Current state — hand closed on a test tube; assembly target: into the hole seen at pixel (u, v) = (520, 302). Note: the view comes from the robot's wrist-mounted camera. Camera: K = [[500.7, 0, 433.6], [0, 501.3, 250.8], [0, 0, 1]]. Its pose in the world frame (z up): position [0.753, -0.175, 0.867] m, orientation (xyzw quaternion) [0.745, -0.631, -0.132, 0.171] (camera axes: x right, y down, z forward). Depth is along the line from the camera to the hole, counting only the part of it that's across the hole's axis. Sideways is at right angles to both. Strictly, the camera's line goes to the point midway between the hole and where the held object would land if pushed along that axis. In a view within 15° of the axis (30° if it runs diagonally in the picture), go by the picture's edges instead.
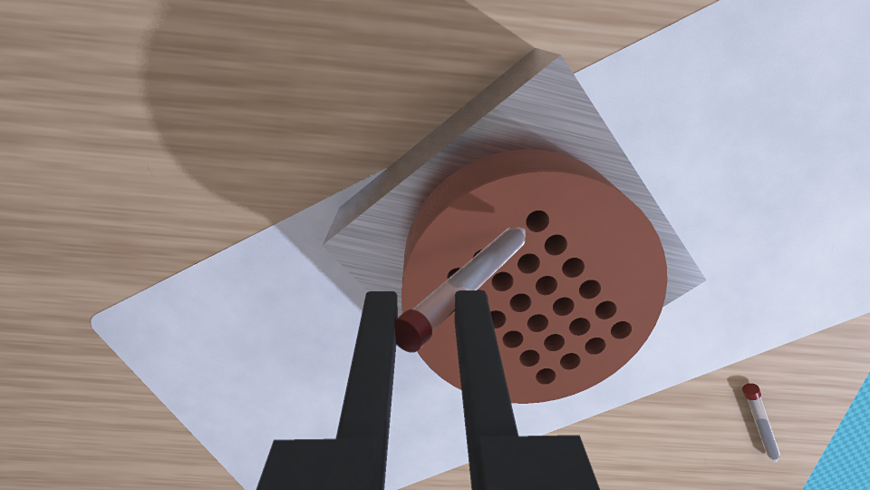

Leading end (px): (522, 230)
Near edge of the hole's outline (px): (516, 294)
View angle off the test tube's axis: 32 degrees
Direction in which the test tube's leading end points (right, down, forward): [0.53, -0.39, 0.75]
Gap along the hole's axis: 8 mm
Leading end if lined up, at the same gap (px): (523, 311)
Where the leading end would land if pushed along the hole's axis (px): (519, 223)
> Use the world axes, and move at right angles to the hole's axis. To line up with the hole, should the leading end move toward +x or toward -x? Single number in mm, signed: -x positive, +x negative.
39
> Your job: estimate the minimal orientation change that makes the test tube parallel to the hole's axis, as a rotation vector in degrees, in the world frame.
[32, 8, 0]
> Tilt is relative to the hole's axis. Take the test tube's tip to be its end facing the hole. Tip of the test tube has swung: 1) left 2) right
2
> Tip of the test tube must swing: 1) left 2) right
1
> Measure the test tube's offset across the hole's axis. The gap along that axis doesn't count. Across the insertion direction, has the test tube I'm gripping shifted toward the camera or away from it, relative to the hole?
It has shifted toward the camera.
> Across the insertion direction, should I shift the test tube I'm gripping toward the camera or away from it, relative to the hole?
I should shift it away from the camera.
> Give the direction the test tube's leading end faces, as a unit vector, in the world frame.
[0.13, -0.54, -0.83]
